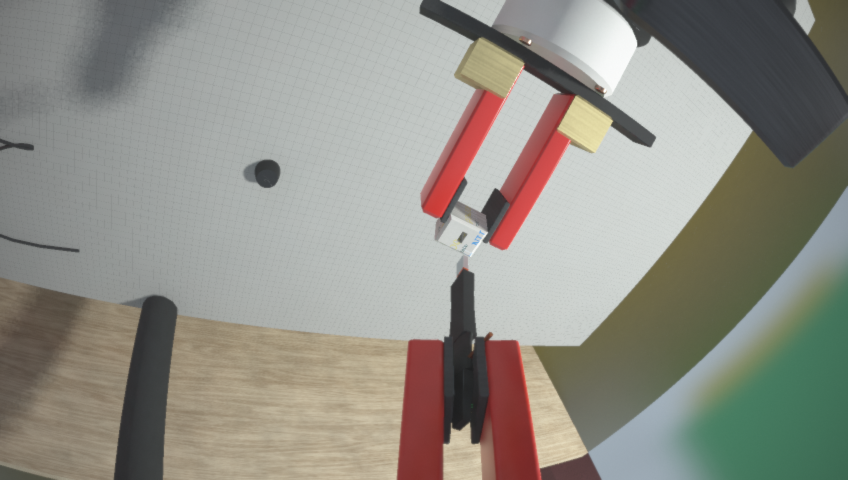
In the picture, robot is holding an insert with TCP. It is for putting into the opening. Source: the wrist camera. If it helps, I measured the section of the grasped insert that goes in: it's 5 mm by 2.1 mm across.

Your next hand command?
It's lined up and straight, so slide it straight in.

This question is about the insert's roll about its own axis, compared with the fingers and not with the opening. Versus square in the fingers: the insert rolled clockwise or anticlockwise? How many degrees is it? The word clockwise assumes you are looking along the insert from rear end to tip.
Clockwise, 27°
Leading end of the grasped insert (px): (462, 260)
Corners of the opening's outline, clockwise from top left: (462, 231), (467, 233), (461, 243), (456, 241)
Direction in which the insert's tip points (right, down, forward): [0.07, -0.52, 0.85]
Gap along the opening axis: 16.1 mm
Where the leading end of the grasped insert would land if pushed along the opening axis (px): (461, 237)
